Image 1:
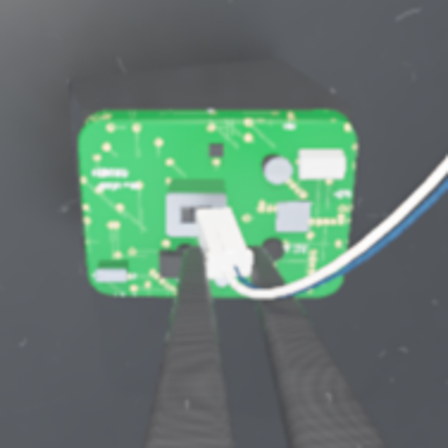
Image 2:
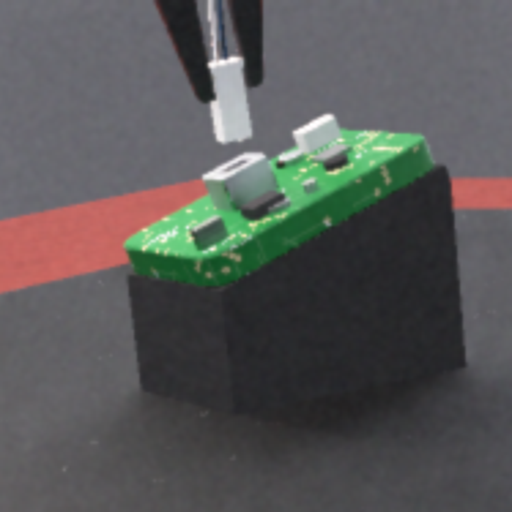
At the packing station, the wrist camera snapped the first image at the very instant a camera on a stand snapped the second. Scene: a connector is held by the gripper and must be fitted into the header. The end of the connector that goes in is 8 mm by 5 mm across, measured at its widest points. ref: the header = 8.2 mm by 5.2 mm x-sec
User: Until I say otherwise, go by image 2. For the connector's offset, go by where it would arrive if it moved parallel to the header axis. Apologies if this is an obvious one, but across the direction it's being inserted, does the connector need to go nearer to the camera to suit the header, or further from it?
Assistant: nearer
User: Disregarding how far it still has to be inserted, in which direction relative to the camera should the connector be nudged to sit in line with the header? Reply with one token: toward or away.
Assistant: toward
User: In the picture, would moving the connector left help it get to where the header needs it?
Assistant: Yes
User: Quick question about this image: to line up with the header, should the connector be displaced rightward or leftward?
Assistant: It should be displaced leftward.
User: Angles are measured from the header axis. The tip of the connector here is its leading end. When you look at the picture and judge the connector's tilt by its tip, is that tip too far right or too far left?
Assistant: The tip is too far left.
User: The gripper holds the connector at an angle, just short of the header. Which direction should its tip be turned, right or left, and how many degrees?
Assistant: Right, 13 degrees
